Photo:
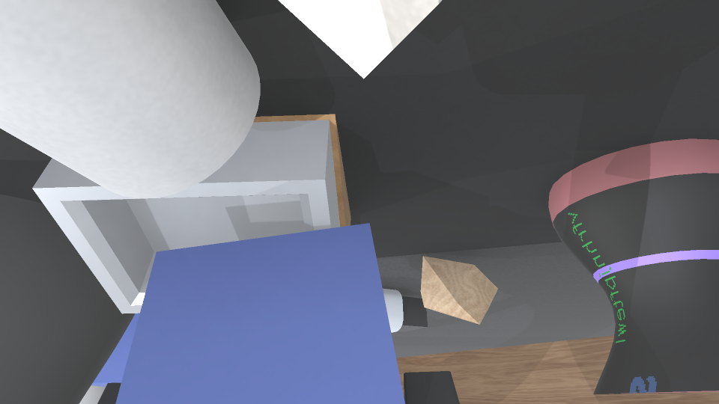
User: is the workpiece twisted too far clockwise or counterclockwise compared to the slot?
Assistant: counterclockwise

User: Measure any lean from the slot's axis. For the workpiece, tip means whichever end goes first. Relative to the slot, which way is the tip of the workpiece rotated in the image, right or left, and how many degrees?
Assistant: Left, 5 degrees

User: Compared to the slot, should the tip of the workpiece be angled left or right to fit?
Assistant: Right.

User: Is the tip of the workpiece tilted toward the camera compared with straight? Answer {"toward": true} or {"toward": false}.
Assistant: {"toward": false}

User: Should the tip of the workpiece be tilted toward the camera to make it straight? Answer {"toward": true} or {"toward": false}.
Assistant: {"toward": true}

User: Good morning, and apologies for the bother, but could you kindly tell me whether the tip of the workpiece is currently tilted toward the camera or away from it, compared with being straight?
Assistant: Away

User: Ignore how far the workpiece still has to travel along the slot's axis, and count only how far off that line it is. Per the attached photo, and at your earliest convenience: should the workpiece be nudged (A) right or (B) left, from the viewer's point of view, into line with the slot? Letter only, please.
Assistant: B

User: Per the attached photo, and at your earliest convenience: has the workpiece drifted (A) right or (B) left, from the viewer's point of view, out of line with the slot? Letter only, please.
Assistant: A

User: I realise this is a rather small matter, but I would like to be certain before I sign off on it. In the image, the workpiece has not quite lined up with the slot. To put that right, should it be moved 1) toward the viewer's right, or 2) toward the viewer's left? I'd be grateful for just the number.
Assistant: 2

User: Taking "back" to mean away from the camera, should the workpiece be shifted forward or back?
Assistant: forward

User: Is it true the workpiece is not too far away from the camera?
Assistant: No
